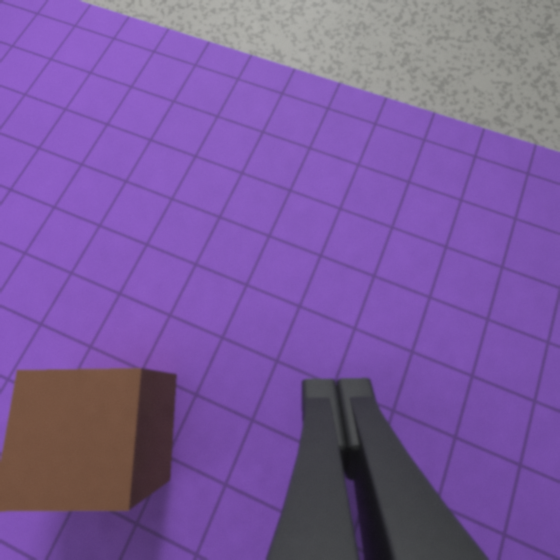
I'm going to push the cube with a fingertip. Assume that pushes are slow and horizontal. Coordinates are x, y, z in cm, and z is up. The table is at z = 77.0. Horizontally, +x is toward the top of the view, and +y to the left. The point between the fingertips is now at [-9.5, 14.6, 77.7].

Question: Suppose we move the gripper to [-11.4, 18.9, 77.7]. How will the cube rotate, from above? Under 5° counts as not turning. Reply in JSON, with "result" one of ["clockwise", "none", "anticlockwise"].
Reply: {"result": "clockwise"}

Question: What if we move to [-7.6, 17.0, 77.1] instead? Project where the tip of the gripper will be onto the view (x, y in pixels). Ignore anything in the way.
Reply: [232, 314]

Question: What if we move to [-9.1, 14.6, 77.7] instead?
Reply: [334, 373]
